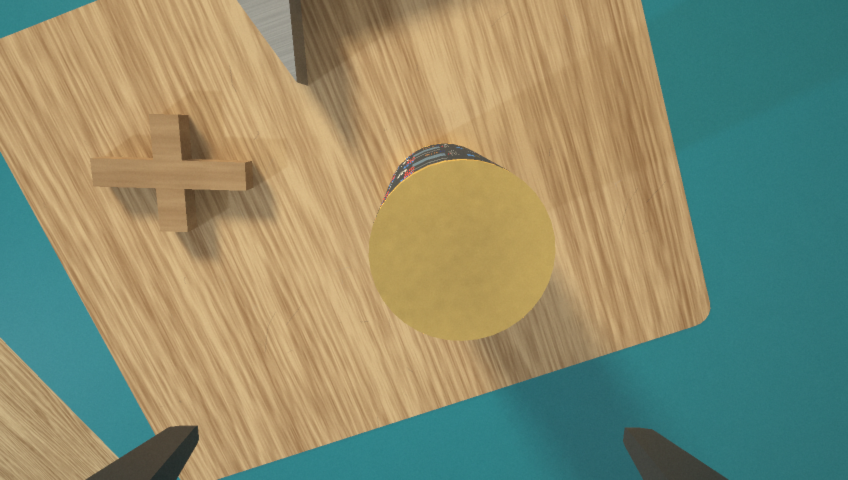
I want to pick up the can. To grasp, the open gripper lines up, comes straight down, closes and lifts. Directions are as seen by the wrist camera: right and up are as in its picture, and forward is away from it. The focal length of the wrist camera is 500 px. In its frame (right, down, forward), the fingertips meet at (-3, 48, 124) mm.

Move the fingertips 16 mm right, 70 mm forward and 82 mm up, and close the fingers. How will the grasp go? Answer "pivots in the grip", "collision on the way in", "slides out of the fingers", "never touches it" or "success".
slides out of the fingers

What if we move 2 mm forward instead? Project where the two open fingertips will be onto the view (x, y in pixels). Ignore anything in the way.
(201, 429) and (621, 431)

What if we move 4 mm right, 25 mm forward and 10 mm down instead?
(251, 433) and (603, 435)

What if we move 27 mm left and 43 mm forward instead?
(176, 381) and (491, 384)

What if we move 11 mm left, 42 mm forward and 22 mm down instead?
(223, 450) and (540, 451)
